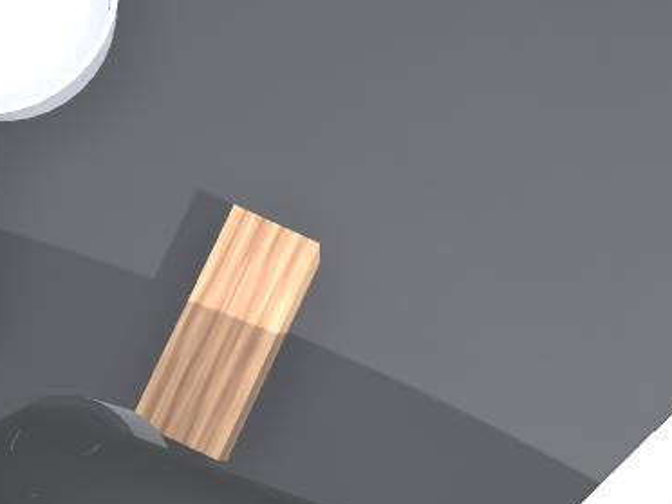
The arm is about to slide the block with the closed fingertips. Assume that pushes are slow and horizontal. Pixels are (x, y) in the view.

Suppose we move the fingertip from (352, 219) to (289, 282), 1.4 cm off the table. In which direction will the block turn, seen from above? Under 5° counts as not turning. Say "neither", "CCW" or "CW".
neither
